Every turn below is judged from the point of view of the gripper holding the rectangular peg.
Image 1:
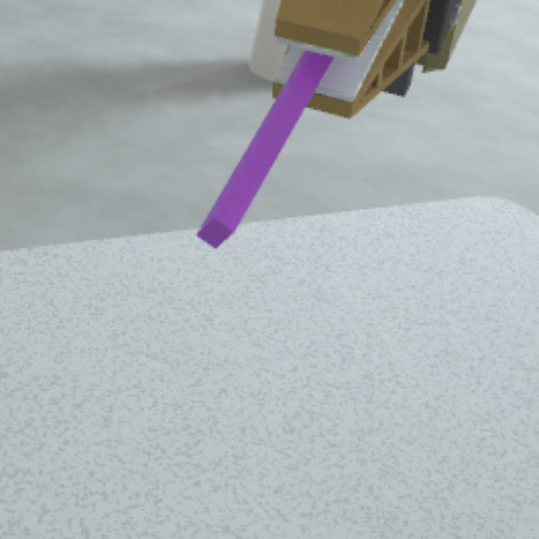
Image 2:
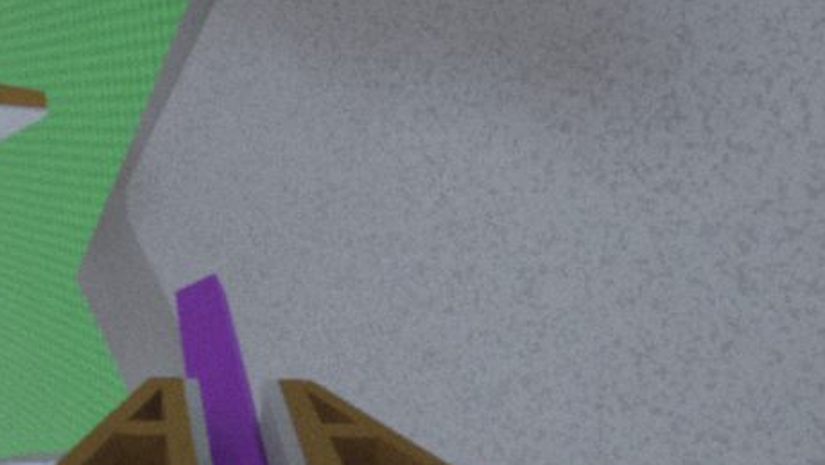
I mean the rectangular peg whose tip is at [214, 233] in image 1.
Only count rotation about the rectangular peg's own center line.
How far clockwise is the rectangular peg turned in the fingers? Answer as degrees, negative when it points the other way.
-29
